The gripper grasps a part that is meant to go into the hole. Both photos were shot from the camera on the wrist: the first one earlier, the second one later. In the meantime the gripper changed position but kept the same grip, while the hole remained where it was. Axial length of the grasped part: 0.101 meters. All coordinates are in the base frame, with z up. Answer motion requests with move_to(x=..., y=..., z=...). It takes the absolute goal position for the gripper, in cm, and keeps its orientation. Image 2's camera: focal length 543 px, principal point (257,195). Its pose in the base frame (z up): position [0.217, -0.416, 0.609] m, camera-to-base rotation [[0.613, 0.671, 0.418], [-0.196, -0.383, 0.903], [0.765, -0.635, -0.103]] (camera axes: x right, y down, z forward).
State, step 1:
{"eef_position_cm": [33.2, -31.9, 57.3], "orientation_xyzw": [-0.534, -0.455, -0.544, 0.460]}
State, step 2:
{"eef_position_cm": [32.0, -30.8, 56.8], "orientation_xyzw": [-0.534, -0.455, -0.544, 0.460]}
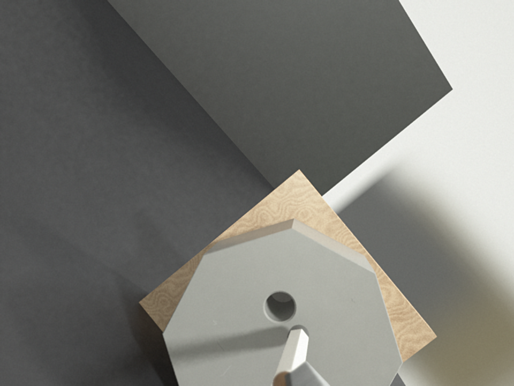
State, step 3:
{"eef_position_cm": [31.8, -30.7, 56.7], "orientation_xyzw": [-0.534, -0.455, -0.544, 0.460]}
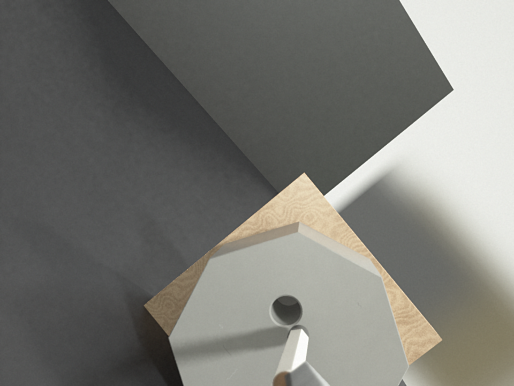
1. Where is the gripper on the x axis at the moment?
31.8
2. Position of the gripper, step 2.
[32.0, -30.8, 56.8]
